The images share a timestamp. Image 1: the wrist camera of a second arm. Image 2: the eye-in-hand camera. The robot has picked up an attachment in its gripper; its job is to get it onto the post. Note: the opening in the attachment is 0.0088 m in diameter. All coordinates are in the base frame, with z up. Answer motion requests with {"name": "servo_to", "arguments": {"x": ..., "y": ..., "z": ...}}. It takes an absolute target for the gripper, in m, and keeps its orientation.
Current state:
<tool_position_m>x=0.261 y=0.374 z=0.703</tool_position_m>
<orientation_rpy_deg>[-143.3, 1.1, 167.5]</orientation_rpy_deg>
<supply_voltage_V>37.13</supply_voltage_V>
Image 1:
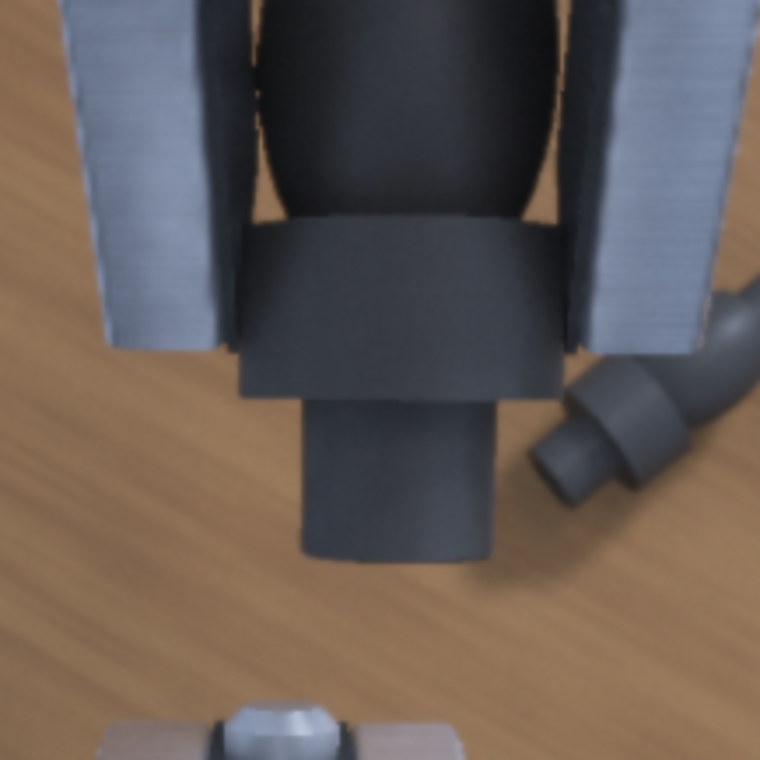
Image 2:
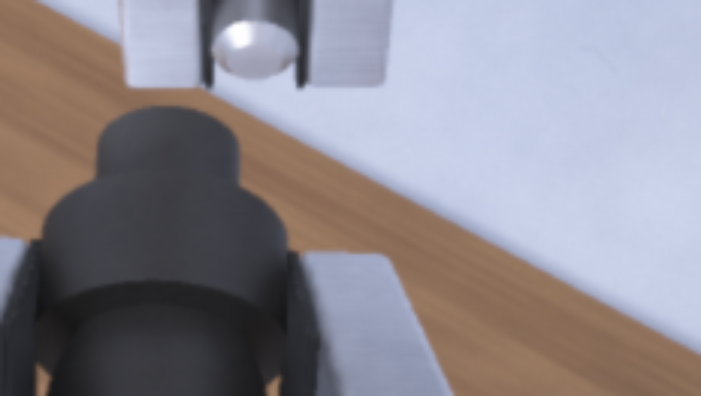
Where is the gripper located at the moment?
x=0.261 y=0.374 z=0.703

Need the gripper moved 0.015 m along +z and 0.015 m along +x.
{"name": "servo_to", "arguments": {"x": 0.276, "y": 0.374, "z": 0.718}}

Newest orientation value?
[-143.3, 1.1, 167.5]
